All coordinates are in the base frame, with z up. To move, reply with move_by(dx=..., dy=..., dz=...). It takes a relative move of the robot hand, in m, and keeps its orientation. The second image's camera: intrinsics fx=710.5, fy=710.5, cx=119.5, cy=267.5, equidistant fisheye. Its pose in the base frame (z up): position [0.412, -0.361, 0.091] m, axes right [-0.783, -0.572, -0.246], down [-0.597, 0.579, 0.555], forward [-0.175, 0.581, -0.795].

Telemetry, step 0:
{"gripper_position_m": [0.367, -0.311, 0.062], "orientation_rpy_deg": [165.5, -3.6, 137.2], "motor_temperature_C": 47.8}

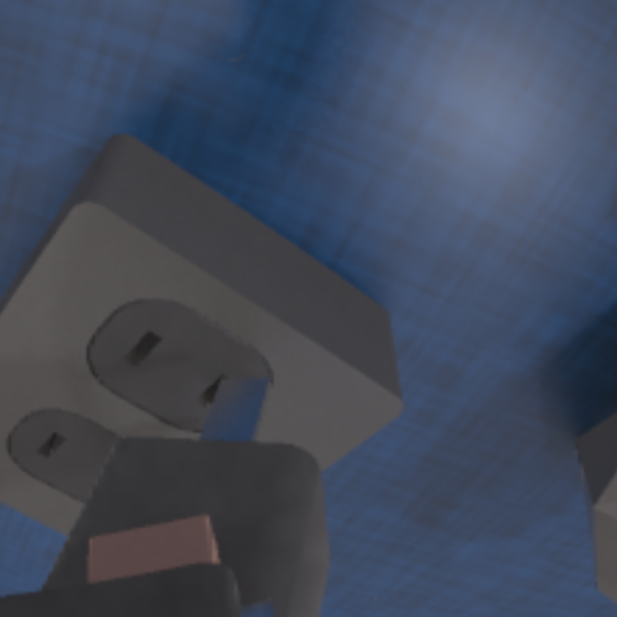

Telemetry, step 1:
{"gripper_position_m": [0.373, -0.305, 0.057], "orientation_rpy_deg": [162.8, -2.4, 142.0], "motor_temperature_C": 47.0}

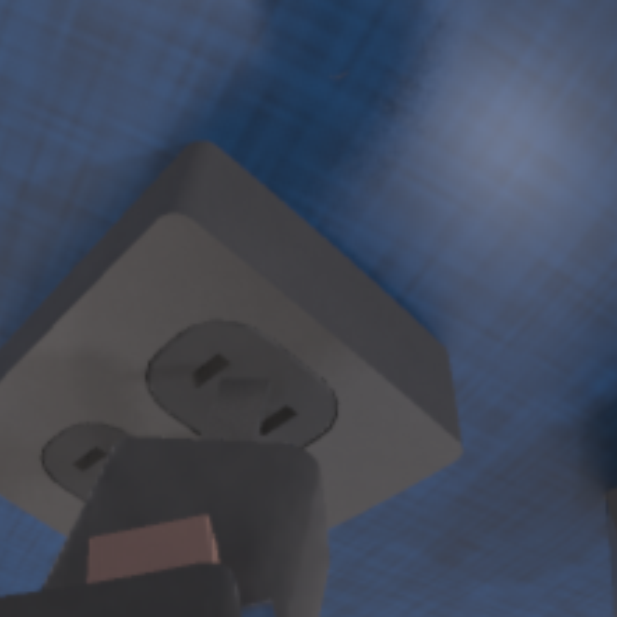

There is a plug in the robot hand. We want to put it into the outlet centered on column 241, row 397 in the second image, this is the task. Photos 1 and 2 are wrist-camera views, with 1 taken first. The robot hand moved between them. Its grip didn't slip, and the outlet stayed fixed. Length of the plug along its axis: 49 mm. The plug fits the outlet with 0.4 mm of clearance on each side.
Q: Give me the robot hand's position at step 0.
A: [0.367, -0.311, 0.062]
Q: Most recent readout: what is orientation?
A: [162.8, -2.4, 142.0]
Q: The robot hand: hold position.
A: move_by(dx=0.000, dy=0.000, dz=0.000)
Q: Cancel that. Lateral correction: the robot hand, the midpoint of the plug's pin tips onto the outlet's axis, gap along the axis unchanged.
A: move_by(dx=0.001, dy=0.002, dz=0.000)
